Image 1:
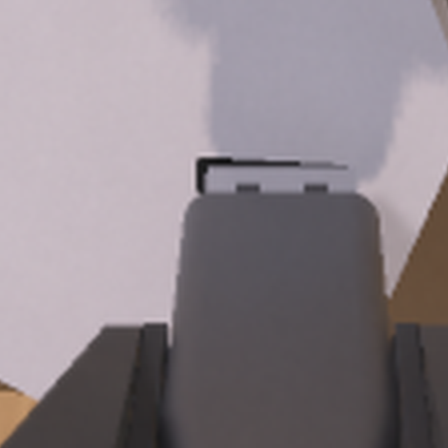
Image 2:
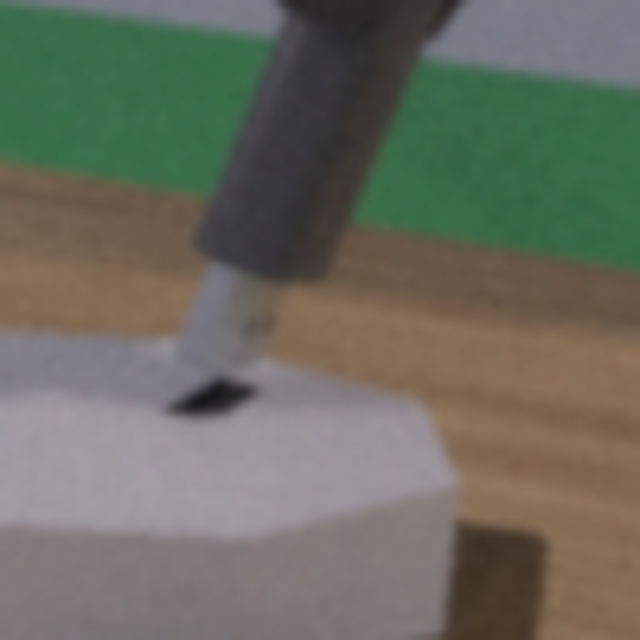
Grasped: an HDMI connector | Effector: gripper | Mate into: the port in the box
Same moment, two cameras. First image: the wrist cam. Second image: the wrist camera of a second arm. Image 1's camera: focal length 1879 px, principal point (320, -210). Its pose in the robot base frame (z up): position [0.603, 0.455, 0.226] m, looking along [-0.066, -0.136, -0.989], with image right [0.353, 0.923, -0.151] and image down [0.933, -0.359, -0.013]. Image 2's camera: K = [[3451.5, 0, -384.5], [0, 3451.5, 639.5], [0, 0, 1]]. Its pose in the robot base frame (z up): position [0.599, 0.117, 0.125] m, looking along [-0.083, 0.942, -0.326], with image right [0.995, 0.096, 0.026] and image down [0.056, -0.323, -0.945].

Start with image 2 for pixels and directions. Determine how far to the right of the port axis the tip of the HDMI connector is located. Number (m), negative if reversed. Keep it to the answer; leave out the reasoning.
-0.0001

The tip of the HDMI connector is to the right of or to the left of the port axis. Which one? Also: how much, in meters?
0.0001 m left

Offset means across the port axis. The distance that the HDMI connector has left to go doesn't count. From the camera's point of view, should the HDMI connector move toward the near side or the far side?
Toward the near side.

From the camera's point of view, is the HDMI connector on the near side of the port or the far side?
The far side.

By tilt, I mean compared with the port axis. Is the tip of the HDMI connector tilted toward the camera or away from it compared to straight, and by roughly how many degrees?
Toward the camera, 5°

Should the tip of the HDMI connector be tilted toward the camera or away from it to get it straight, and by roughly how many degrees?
Away from the camera, 5°

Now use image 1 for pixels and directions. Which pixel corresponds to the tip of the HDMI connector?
(281, 188)

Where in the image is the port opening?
(271, 188)

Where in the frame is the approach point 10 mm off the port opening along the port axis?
(251, 210)

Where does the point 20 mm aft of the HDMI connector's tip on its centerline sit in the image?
(280, 298)

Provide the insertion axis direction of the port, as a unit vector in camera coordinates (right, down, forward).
[0.15, 0.01, 0.99]

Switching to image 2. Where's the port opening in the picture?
(216, 399)

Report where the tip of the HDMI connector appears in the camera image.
(218, 361)

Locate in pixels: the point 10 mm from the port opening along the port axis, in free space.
(225, 286)

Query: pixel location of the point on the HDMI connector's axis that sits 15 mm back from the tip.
(284, 201)

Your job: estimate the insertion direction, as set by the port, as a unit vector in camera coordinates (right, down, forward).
[-0.03, 0.94, 0.33]

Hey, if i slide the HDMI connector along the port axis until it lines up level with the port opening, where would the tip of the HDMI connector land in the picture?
(215, 394)

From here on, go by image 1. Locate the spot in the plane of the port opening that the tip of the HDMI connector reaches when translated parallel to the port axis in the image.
(287, 182)

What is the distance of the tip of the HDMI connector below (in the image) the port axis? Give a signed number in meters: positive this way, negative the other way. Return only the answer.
-0.0006

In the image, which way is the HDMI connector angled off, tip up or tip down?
Tip up

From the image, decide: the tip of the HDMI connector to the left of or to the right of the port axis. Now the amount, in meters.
0.0015 m right
